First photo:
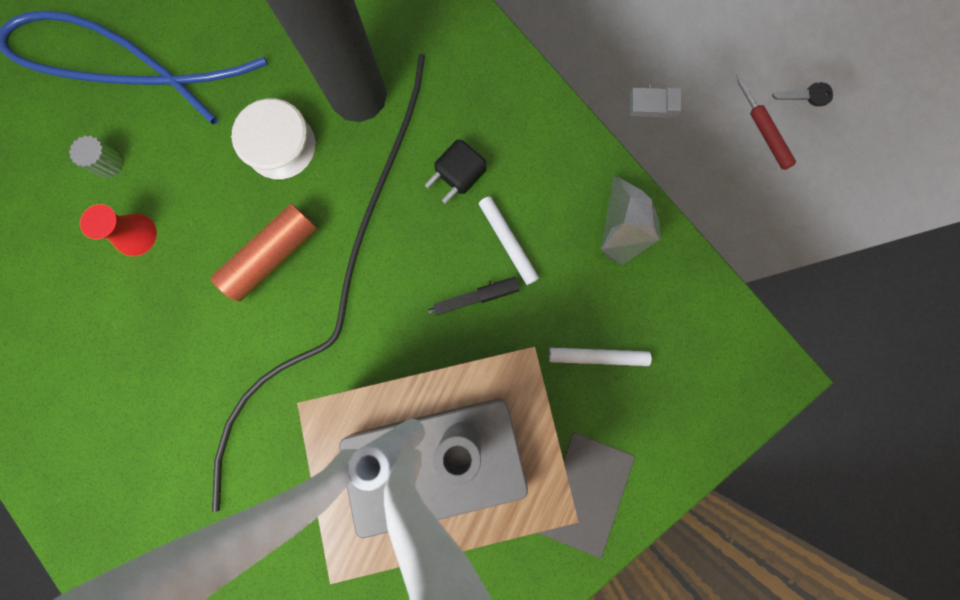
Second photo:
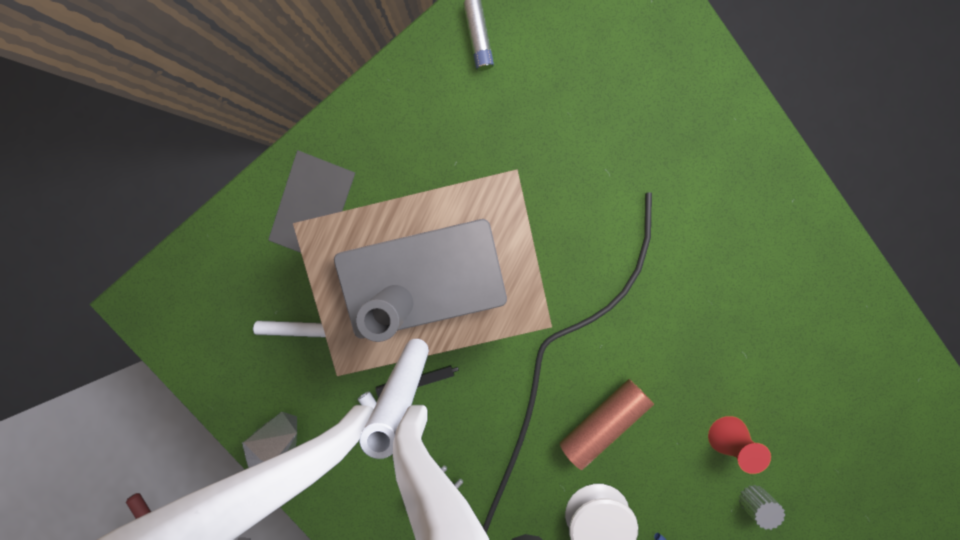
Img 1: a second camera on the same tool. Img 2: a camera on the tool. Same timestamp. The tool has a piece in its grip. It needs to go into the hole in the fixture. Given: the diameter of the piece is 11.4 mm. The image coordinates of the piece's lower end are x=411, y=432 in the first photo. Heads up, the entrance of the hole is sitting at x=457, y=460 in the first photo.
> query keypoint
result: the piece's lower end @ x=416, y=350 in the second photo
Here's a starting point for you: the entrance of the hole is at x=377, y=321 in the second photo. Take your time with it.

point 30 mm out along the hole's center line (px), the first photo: x=453, y=477
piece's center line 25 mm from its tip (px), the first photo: x=402, y=440
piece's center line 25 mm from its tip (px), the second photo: x=407, y=371
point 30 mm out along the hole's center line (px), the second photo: x=359, y=338
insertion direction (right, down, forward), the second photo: [0.00, -0.13, 0.99]
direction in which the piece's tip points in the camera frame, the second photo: [-0.01, -0.16, 0.99]
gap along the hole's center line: 5.4 mm
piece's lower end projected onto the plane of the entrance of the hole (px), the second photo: x=418, y=346
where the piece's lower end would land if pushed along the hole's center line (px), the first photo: x=413, y=430
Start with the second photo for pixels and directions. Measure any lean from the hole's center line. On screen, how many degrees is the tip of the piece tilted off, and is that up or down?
2°, up
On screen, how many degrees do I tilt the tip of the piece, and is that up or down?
2°, down
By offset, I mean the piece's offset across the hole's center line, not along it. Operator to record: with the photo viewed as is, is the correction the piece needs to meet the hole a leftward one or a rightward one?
Leftward
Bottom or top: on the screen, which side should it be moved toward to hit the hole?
top
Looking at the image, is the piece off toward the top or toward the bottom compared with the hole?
It's off toward the bottom of the image.
